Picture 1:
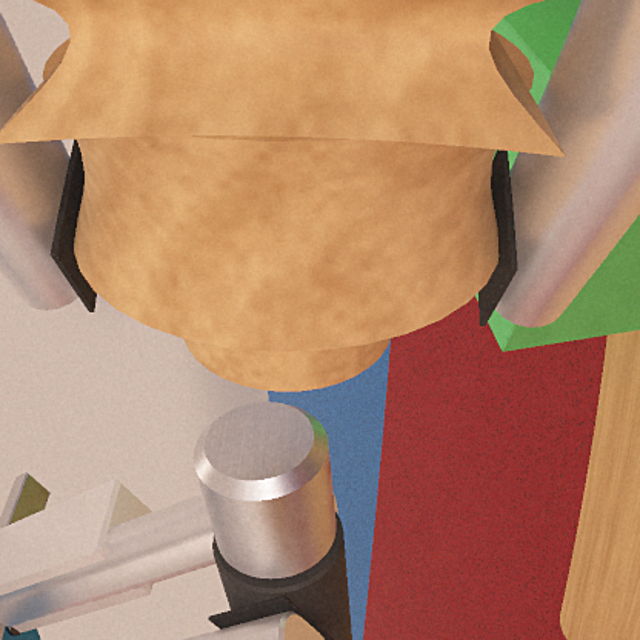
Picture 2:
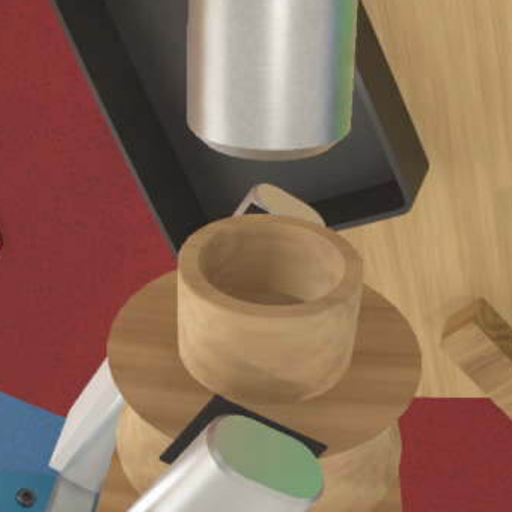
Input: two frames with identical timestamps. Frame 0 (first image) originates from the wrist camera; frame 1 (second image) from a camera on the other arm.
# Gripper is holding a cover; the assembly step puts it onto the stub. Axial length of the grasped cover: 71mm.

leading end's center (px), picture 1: (287, 320)
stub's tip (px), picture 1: (258, 439)
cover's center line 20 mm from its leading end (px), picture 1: (287, 182)
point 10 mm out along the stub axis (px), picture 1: (249, 388)
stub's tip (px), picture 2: (268, 137)
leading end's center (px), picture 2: (271, 260)
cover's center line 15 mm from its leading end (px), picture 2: (265, 339)
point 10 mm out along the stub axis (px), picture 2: (267, 210)
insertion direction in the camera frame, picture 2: [0.04, -0.97, -0.24]
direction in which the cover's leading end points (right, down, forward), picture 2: [0.08, -0.93, -0.35]
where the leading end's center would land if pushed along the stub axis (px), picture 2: (275, 122)
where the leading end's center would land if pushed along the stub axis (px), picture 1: (302, 435)

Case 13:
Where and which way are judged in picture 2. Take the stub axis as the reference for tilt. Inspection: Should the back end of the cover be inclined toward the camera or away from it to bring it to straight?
The back end should be inclined 6° toward the camera.

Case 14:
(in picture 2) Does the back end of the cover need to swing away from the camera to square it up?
No

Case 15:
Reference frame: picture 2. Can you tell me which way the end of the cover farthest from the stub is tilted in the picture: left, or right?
Left

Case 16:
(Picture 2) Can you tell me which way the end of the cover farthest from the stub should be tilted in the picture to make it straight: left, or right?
Right

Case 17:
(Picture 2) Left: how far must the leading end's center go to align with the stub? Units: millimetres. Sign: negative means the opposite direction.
0.7

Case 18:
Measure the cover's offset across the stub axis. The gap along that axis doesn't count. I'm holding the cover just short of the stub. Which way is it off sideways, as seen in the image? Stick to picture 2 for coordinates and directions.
Right.

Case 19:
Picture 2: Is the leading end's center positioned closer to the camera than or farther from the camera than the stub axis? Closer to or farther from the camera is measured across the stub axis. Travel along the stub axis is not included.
farther
